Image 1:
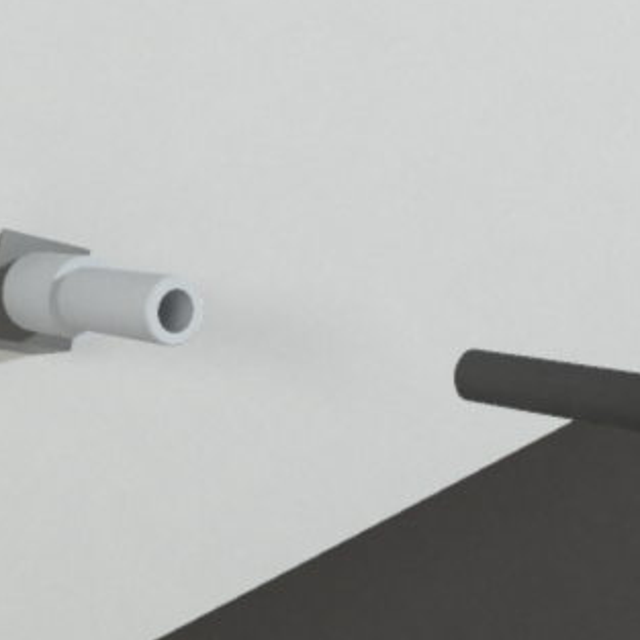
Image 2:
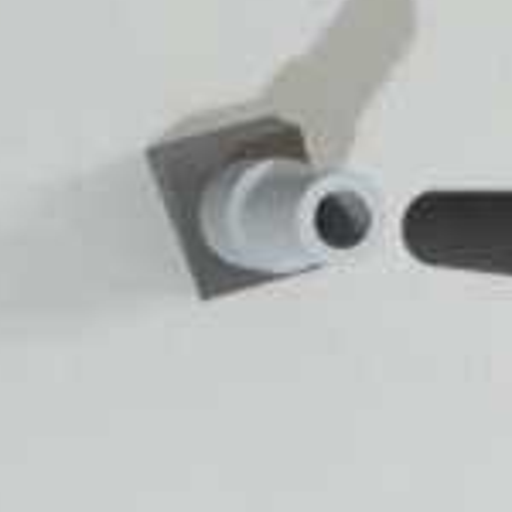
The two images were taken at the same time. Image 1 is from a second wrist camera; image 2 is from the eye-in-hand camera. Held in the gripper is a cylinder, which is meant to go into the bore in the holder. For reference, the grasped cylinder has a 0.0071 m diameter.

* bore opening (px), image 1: (175, 311)
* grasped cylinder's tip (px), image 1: (467, 374)
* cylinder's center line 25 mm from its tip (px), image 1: (624, 400)
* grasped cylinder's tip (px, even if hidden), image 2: (435, 227)
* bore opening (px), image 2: (342, 219)
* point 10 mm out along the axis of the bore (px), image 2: (365, 220)
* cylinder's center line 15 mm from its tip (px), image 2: (496, 231)
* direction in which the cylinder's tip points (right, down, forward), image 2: [-0.25, -0.03, 0.97]
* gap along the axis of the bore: 58.1 mm
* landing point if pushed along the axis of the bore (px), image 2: (282, 217)
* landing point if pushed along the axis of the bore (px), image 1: (207, 331)
